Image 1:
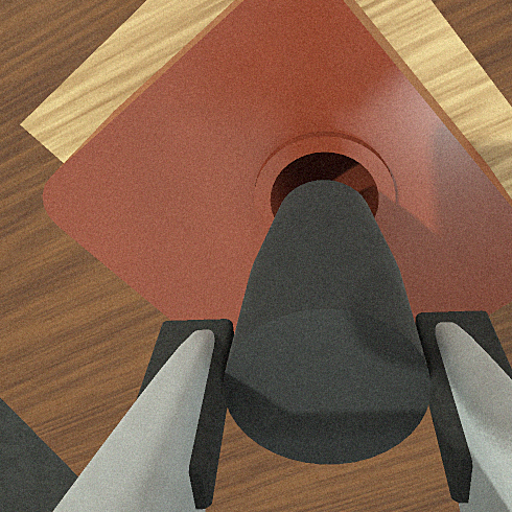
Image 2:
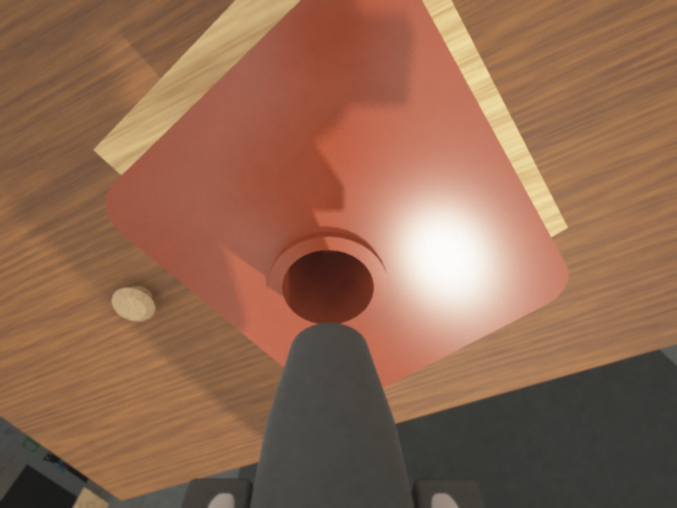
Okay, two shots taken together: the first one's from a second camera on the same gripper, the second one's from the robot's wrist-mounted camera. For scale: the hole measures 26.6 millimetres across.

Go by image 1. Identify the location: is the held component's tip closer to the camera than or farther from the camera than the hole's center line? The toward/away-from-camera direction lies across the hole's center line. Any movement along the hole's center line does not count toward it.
Closer
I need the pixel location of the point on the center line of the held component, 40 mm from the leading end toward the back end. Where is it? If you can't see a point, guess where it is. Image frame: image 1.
(326, 371)
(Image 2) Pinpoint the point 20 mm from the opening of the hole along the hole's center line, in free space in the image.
(327, 339)
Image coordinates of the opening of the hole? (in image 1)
(324, 201)
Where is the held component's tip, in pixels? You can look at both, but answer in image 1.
(324, 222)
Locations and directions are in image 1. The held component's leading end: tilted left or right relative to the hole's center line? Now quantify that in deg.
Right, 1°
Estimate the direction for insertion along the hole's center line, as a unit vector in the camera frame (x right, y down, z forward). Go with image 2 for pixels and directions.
[-0.01, -0.50, 0.87]
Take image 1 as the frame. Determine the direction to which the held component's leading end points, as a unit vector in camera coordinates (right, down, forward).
[0.03, -0.38, 0.92]
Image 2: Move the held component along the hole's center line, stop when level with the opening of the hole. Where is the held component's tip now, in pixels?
(329, 305)
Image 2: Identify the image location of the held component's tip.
(329, 352)
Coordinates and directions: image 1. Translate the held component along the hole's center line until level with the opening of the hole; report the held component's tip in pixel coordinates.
(322, 180)
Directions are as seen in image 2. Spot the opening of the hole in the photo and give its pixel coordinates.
(328, 289)
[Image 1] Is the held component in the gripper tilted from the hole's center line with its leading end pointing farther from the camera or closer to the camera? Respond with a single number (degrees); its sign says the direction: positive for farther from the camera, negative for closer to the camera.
1
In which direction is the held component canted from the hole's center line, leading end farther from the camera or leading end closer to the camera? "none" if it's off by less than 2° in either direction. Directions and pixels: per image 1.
none
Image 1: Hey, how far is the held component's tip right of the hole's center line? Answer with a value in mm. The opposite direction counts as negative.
-0.3
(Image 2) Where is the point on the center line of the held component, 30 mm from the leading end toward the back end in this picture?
(331, 477)
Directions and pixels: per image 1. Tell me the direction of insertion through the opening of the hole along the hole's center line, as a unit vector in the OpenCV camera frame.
[0.02, -0.40, 0.92]
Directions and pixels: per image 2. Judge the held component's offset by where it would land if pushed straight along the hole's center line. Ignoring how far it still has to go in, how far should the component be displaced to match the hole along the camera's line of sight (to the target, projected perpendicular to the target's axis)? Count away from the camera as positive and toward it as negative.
-5.7 mm
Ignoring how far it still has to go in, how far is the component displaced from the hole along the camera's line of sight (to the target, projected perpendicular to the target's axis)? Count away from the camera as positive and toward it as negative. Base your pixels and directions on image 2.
+5.7 mm
